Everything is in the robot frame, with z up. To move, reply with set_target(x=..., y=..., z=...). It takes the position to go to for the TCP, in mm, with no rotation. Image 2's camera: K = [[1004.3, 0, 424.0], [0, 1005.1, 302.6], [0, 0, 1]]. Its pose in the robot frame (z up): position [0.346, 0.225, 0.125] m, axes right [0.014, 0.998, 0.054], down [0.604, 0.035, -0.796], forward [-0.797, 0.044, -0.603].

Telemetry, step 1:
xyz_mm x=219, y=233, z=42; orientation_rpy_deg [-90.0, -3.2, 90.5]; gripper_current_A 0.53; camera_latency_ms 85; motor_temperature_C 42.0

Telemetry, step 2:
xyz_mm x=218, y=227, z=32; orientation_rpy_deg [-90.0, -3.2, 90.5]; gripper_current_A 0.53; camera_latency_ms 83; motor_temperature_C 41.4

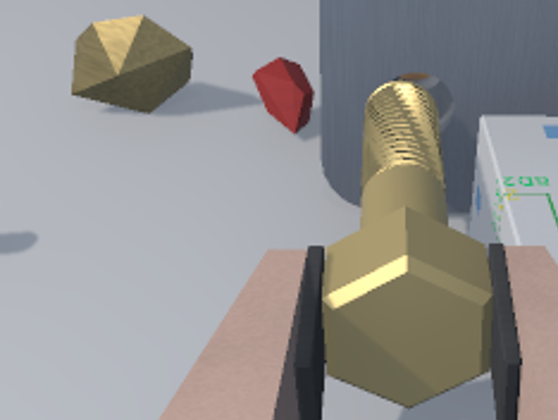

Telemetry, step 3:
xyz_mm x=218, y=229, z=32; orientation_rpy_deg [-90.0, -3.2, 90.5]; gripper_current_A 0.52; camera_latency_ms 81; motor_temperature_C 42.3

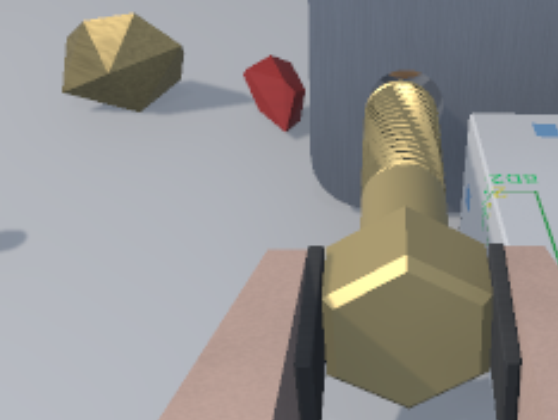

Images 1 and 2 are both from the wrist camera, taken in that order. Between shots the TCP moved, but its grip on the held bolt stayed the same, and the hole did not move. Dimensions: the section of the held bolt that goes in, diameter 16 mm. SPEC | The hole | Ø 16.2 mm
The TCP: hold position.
set_target(x=218, y=229, z=32)

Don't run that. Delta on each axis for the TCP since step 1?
x=-1, y=-4, z=-10
